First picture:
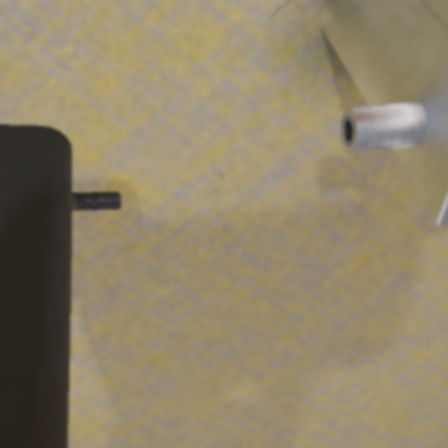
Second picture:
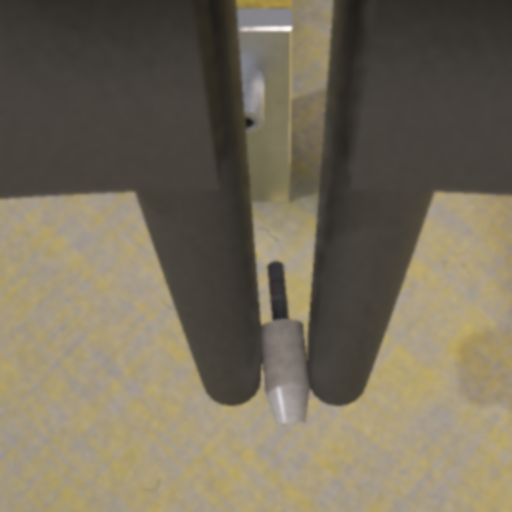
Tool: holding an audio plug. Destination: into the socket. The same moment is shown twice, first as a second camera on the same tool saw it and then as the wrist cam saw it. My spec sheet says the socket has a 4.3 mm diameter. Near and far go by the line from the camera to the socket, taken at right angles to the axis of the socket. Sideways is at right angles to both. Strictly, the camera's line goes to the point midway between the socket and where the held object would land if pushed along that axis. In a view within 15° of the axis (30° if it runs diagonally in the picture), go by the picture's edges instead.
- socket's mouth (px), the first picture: [348, 130]
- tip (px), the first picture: [121, 200]
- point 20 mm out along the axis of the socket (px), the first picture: [249, 138]
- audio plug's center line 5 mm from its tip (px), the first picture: [93, 201]
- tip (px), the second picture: [275, 263]
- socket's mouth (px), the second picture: [245, 122]
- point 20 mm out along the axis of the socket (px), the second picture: [243, 189]
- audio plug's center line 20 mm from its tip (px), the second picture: [284, 354]
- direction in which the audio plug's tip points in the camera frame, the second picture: [-0.09, -0.96, 0.25]
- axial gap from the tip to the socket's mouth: 4.4 cm
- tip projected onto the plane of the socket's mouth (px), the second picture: [276, 102]
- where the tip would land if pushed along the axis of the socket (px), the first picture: [352, 186]

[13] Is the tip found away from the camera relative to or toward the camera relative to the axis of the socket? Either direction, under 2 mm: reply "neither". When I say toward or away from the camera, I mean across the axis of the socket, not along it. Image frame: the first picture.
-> neither

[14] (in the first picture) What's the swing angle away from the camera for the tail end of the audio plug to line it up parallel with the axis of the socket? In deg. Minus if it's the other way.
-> -6.4

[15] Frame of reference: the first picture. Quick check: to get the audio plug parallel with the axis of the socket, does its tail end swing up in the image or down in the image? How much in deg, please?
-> 1.6° up

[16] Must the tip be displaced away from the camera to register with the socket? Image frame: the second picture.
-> yes
